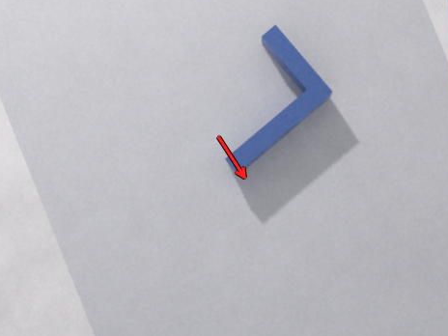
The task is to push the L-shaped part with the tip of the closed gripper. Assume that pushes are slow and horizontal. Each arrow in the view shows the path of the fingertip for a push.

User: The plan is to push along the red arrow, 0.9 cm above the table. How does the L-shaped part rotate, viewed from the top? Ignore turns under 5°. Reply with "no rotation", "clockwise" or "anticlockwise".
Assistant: anticlockwise

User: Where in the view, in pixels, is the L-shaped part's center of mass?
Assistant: (283, 103)

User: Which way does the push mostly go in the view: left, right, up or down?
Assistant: down
